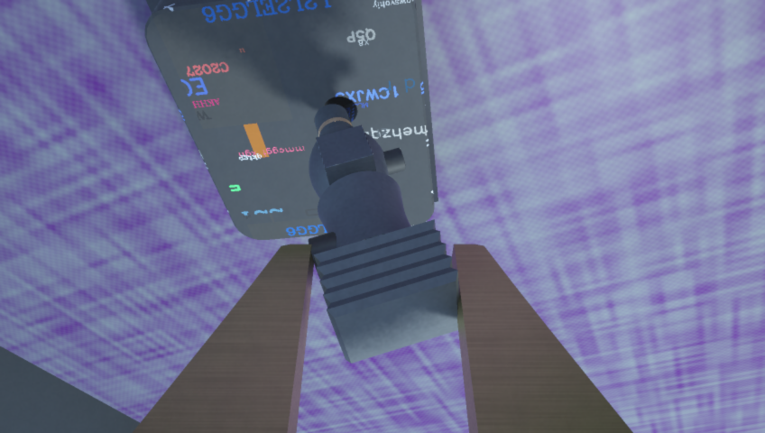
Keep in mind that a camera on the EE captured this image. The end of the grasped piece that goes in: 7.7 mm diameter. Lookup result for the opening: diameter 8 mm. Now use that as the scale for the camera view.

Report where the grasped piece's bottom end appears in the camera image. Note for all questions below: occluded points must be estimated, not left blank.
[330, 117]
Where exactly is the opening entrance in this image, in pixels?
[340, 110]
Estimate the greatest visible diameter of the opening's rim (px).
34 px
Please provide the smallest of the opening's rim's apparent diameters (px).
28 px
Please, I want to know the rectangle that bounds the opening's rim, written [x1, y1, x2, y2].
[323, 96, 357, 124]
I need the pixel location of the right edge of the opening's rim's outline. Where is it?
[357, 112]
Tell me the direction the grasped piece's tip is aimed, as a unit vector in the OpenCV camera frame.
[-0.26, -0.70, 0.66]
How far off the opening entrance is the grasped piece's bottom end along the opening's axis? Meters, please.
0.005 m
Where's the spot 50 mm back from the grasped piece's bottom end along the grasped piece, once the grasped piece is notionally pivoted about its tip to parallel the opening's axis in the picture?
[310, 301]
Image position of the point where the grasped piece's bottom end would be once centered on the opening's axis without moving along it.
[339, 123]
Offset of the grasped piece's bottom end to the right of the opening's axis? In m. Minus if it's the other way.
-0.002
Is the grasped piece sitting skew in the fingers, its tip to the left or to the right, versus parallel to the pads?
Left
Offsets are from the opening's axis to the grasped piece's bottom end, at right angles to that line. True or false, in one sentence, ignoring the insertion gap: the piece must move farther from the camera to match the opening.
True, it must move farther from the camera.
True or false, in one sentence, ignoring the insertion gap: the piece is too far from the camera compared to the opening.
False, it is not too far from the camera.
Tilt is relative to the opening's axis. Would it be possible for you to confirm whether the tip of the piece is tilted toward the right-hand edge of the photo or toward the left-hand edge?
It is tilted toward the left-hand edge.
